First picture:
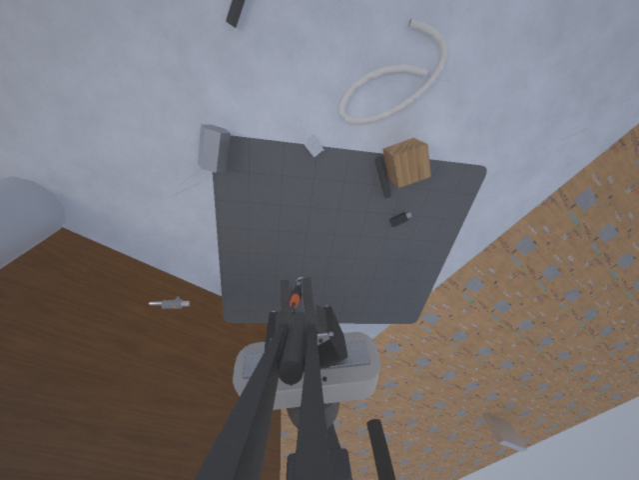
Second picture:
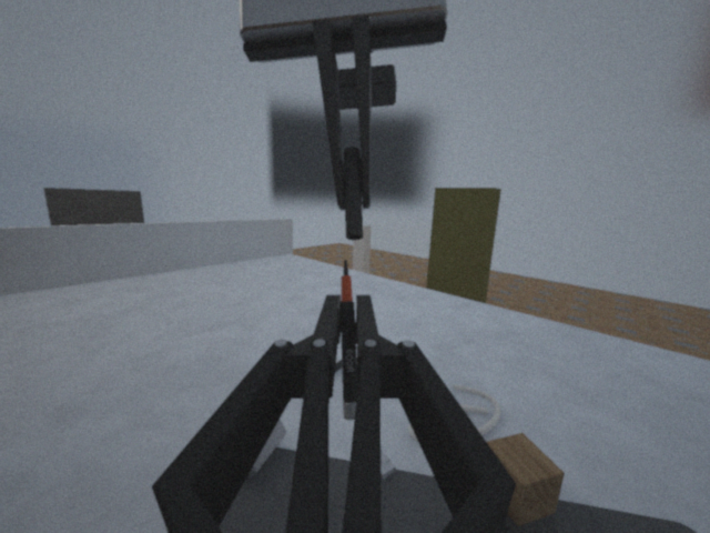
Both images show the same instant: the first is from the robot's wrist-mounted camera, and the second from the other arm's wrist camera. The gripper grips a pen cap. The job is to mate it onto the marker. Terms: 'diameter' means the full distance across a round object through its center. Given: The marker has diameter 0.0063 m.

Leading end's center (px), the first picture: [299, 319]
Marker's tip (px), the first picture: [292, 308]
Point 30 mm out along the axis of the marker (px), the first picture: [286, 326]
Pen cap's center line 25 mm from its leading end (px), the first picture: [296, 337]
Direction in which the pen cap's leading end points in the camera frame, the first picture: [-0.01, -0.07, 1.00]
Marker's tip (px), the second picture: [345, 260]
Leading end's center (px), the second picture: [354, 237]
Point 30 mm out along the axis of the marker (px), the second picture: [343, 212]
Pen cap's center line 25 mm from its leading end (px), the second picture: [353, 198]
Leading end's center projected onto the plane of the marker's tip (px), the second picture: [355, 258]
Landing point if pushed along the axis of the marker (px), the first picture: [301, 312]

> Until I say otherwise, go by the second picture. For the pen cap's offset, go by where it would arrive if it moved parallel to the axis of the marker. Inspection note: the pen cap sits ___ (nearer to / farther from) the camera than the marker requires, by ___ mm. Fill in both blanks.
Nearer to, 3.3 mm

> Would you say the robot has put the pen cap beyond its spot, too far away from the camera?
No

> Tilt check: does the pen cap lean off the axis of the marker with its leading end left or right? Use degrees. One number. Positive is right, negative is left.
-1

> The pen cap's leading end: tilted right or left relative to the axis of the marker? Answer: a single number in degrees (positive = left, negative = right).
1

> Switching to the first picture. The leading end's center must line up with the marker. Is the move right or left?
Left

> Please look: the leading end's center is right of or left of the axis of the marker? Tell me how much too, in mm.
6.5 mm right
